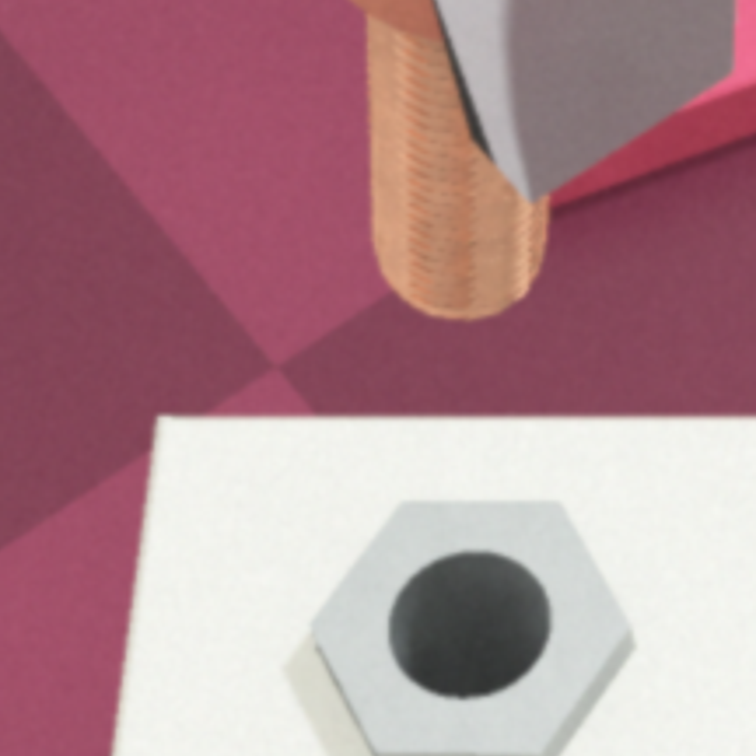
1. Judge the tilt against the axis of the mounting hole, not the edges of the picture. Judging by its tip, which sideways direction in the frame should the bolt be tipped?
Right
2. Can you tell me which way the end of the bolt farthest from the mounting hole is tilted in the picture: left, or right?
Right
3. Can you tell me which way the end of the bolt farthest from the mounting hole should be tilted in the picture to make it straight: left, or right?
Left
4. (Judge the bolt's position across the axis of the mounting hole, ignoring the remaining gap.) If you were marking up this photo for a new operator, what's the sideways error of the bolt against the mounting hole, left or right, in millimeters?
Right, 4.1 mm
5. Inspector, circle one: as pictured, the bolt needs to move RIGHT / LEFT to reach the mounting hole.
Left
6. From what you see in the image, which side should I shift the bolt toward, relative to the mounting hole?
The left
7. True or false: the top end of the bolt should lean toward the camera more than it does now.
False
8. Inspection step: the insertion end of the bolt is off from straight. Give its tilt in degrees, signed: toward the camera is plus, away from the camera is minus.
-10°
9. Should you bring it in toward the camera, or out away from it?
In toward the camera
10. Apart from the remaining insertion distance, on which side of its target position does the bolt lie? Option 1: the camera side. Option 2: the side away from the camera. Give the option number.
2
